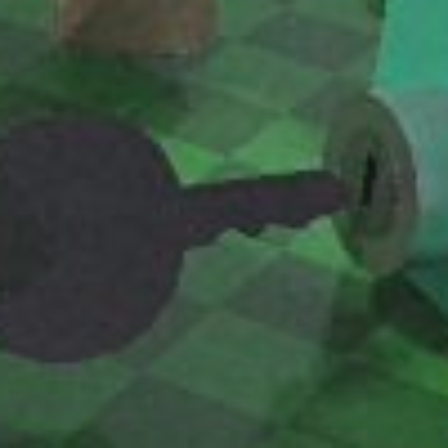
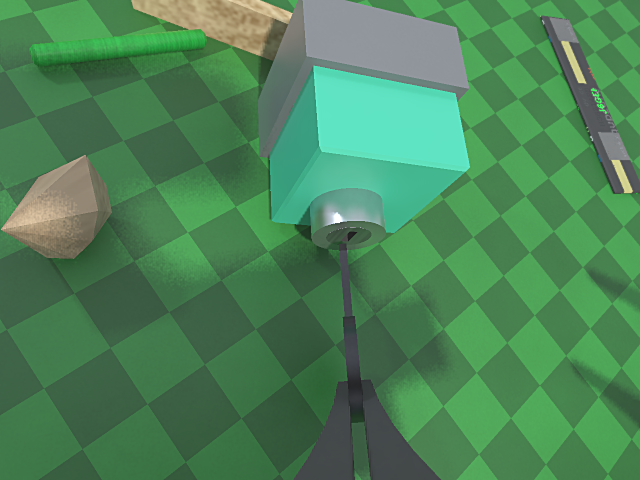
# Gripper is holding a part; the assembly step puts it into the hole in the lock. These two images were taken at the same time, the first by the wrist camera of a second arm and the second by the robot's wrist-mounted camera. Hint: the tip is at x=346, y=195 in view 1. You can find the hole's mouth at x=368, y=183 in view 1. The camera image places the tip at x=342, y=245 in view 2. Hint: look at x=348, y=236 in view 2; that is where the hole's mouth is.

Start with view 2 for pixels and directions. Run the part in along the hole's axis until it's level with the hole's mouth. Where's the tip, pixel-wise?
x=342, y=238
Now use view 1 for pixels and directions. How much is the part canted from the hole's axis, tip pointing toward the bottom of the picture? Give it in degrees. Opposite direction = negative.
0
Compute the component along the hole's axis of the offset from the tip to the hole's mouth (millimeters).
1.9 mm
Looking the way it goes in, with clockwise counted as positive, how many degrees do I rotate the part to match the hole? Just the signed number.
+24
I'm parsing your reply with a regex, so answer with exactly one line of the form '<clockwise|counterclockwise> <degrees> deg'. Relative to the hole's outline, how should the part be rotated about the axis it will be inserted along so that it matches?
clockwise 24 deg
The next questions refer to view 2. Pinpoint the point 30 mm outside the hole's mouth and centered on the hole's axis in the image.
x=358, y=342
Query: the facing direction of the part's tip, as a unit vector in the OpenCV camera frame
[-0.06, -0.92, 0.38]
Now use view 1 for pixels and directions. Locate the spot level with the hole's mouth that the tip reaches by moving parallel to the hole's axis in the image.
x=360, y=193
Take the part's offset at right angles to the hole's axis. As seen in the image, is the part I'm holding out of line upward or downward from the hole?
downward
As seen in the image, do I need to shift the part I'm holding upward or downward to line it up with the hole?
upward
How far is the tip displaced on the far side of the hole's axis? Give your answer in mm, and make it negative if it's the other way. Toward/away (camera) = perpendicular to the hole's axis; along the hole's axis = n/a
2.1
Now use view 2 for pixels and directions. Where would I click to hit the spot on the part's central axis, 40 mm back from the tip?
x=355, y=391
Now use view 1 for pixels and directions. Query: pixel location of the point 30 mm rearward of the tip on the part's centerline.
x=105, y=229
